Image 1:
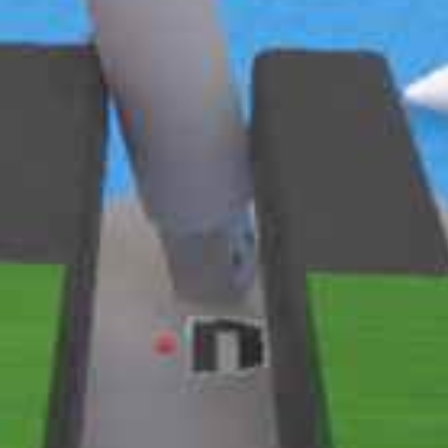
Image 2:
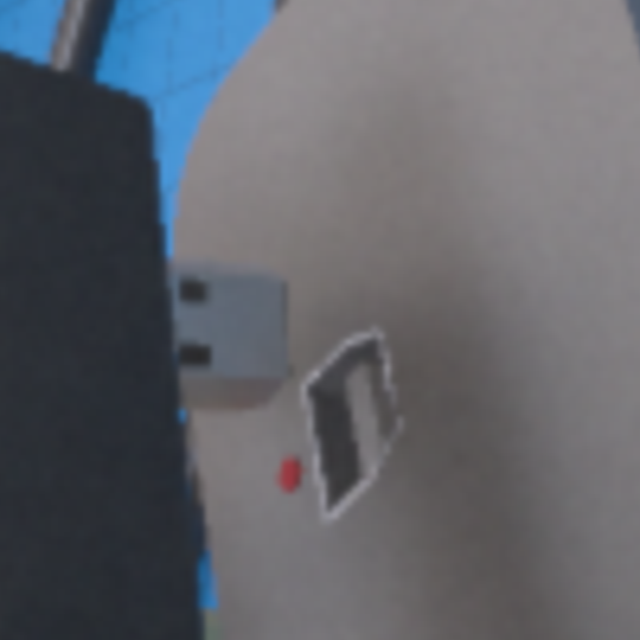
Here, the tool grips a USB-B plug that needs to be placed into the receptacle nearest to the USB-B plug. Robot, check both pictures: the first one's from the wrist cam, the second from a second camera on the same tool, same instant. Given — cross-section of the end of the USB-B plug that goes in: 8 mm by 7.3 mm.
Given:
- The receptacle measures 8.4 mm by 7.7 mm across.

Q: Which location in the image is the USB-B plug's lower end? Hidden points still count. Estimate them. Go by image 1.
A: [222, 283]
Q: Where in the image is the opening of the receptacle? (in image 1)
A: [227, 345]
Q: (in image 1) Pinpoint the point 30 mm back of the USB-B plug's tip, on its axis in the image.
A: [165, 55]
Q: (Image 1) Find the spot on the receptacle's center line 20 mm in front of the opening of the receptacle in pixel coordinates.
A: [222, 188]
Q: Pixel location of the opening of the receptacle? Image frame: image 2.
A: [352, 416]
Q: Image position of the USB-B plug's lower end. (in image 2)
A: [264, 335]
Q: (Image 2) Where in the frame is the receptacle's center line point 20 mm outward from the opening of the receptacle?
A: [32, 345]
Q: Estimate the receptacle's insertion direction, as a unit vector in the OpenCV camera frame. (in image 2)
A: [0.92, 0.25, 0.30]
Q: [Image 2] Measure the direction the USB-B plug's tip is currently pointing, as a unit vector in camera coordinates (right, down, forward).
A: [0.97, 0.09, 0.24]
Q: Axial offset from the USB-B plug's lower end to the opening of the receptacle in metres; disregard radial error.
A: 0.0048 m
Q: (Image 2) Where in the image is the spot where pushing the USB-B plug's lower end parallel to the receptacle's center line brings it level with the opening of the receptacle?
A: [337, 352]
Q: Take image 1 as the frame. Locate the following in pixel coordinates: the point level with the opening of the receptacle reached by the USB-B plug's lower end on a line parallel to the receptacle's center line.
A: [223, 318]
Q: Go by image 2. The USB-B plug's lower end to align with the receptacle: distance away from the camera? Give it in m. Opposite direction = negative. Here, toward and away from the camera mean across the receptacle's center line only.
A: -0.0029
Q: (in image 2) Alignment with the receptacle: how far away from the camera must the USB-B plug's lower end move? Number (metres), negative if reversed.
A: -0.0029
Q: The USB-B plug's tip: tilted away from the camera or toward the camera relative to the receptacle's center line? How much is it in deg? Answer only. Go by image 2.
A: toward, 5°
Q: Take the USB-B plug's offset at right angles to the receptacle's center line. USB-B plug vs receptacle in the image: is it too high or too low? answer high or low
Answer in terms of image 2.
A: high
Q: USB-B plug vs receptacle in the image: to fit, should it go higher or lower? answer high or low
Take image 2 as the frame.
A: low
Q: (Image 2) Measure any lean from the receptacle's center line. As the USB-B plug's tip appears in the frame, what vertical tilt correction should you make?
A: Tip tilted down
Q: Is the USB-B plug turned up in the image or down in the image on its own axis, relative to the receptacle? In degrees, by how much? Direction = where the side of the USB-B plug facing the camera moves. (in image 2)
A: down, 26°
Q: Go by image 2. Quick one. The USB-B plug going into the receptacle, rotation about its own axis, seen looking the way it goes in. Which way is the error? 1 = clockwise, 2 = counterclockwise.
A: 1
